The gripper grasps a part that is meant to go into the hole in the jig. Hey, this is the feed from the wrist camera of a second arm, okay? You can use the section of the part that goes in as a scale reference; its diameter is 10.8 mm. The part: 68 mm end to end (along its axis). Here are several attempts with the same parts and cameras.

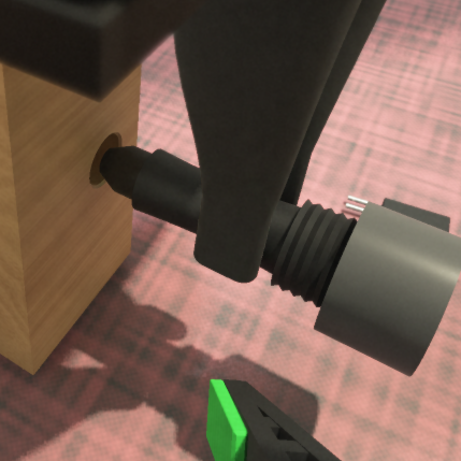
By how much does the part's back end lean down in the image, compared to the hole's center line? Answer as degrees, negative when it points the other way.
0
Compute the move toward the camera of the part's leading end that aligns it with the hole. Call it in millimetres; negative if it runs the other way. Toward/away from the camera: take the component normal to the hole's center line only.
0.0
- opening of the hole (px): (106, 160)

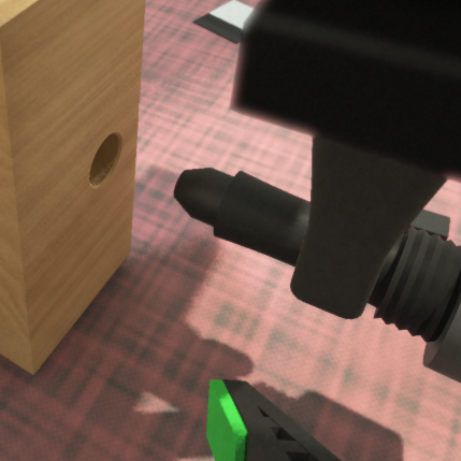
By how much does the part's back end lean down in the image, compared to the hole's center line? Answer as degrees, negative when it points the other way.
-1
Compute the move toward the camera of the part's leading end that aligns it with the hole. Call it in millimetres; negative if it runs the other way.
-2.0
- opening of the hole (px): (106, 160)

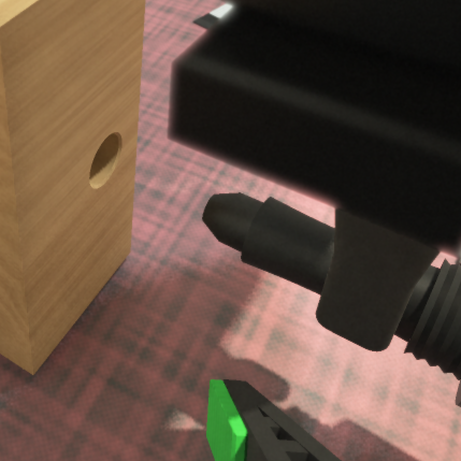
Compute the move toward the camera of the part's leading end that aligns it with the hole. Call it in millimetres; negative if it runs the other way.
1.5
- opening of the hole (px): (106, 160)
